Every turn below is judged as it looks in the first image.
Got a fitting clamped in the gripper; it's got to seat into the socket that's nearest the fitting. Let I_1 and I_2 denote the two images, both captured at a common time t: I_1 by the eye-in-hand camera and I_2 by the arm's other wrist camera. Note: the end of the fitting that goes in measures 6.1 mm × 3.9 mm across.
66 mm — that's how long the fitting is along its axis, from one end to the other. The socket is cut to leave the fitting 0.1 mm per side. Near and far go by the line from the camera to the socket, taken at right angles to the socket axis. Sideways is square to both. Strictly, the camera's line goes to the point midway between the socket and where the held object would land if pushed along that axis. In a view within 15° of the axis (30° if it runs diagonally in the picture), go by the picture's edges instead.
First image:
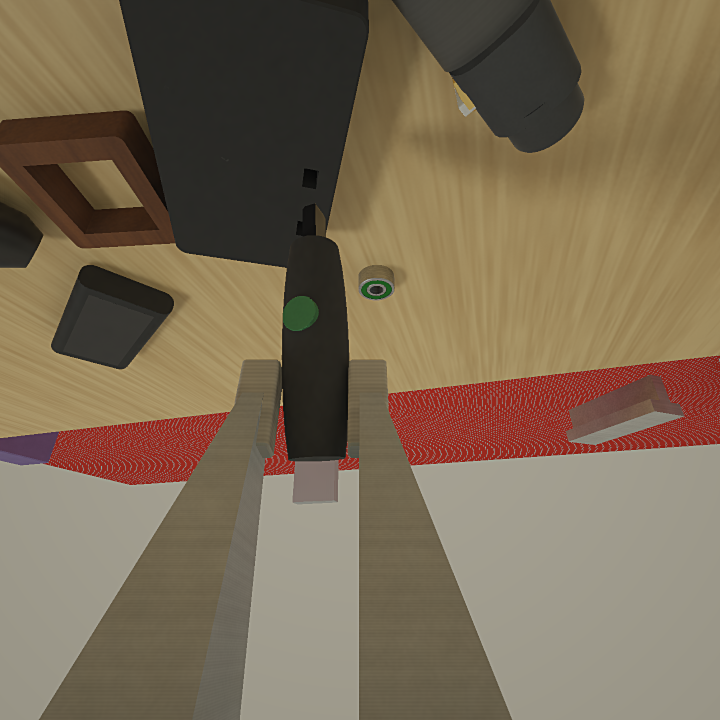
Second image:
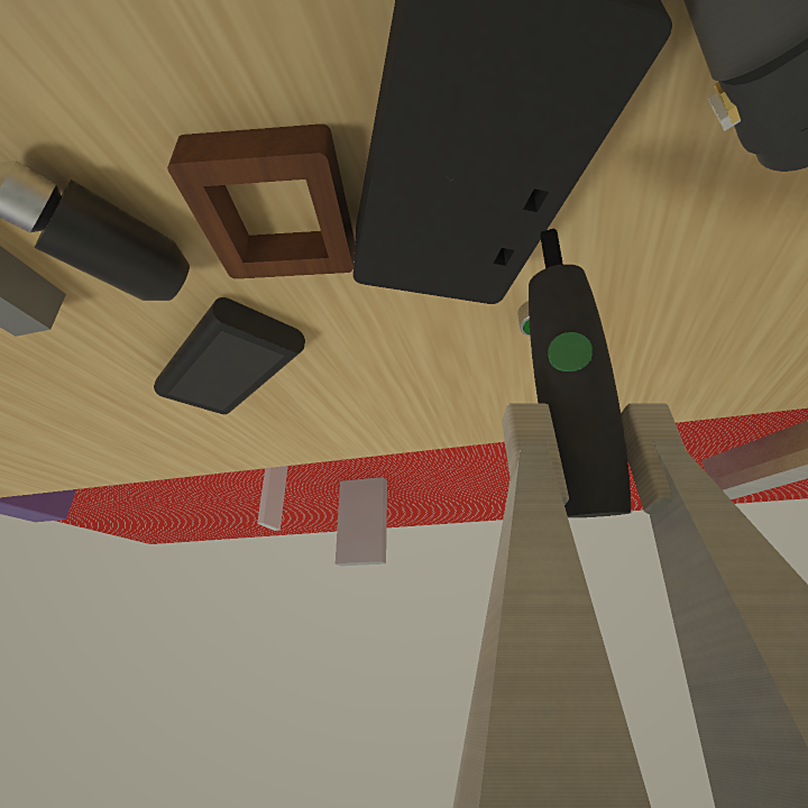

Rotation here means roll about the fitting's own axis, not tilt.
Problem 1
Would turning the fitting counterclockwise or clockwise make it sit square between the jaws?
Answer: clockwise
